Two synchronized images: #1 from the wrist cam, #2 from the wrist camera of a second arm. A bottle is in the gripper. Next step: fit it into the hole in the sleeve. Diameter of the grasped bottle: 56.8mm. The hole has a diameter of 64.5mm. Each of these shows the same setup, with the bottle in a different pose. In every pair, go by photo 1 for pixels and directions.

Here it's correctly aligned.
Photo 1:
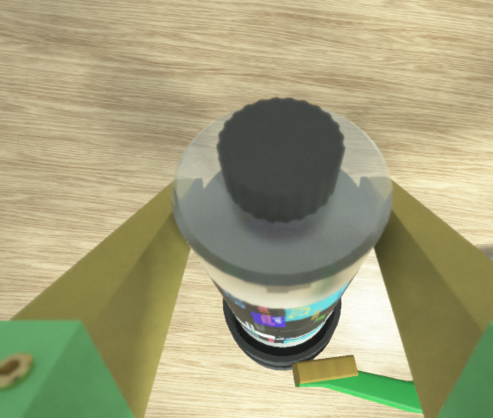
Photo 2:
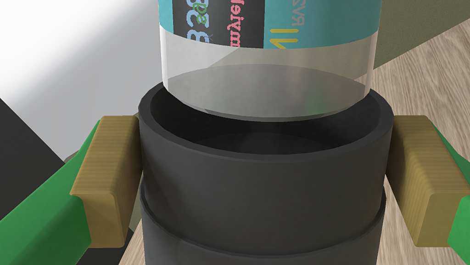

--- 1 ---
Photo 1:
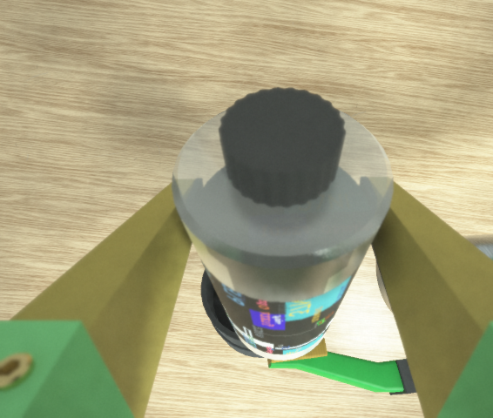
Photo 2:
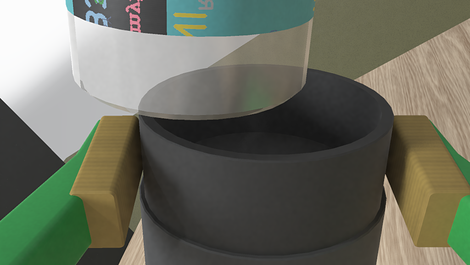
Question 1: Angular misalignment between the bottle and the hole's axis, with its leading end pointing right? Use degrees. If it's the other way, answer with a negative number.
-1
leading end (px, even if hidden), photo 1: (280, 305)
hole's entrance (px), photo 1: (256, 282)
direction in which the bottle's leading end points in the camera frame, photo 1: [0.02, 0.57, 0.82]

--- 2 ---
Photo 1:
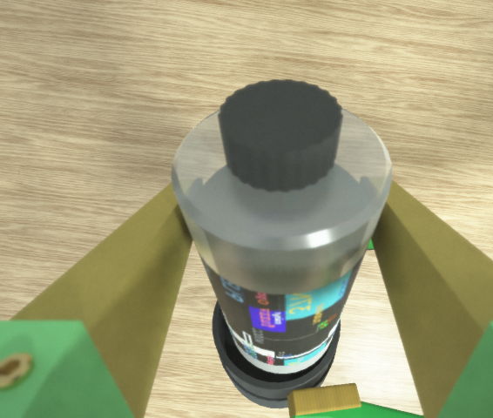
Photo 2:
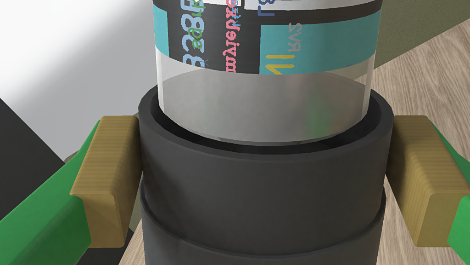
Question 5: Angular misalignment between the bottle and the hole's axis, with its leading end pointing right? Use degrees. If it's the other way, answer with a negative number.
0
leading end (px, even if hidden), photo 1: (282, 317)
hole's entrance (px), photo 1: (276, 316)
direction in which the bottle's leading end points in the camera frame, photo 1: [0.03, 0.64, 0.77]
